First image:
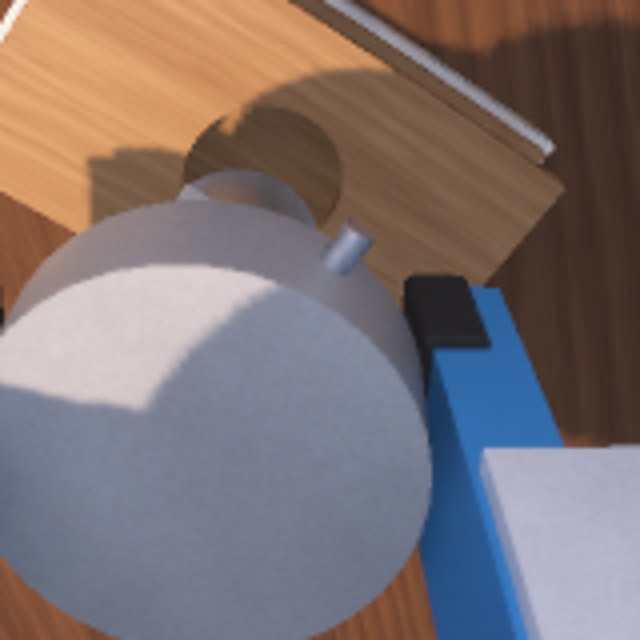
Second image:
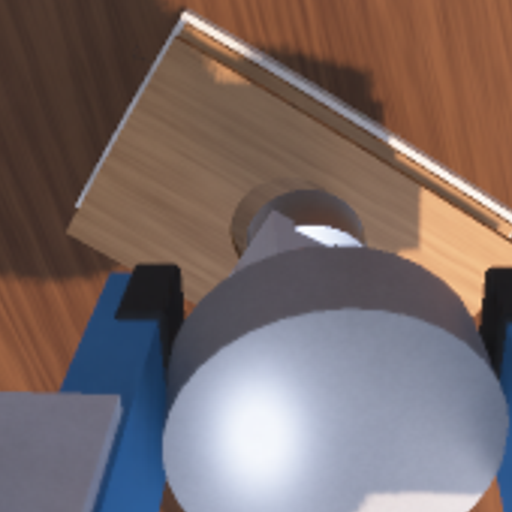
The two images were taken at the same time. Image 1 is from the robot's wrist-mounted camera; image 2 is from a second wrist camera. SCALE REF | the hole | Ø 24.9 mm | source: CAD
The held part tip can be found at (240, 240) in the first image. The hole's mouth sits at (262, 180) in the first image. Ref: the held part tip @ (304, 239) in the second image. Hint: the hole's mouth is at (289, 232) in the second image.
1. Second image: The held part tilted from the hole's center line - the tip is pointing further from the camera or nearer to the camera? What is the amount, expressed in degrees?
nearer, 3°
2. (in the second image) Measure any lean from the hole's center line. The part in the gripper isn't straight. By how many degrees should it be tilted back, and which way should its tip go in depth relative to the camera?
3°, tip away from the camera
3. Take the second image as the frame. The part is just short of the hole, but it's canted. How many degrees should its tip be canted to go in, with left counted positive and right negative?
-6°
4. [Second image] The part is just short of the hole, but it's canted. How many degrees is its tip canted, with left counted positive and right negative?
+6°
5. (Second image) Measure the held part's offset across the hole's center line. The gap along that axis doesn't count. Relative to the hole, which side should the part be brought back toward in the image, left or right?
Left
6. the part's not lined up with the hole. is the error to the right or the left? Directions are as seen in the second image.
to the right
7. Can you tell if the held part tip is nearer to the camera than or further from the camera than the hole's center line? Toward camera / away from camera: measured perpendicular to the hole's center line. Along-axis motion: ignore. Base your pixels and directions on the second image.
nearer
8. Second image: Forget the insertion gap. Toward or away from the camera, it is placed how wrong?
Too much toward the camera
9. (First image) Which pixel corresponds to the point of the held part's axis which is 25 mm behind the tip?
(224, 318)
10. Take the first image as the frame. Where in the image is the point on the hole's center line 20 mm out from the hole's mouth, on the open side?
(268, 241)
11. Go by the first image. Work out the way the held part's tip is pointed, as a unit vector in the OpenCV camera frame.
[0.08, -0.46, 0.88]
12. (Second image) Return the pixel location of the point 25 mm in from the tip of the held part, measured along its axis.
(315, 311)
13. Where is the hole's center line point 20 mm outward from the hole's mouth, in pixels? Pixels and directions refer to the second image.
(284, 277)
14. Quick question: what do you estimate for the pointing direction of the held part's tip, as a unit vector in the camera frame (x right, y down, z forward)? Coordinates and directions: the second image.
[-0.13, -0.55, 0.83]
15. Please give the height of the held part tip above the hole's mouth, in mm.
12.1 mm
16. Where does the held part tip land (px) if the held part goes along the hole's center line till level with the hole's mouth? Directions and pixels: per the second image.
(306, 215)
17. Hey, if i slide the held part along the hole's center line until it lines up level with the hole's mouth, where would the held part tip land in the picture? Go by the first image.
(239, 204)
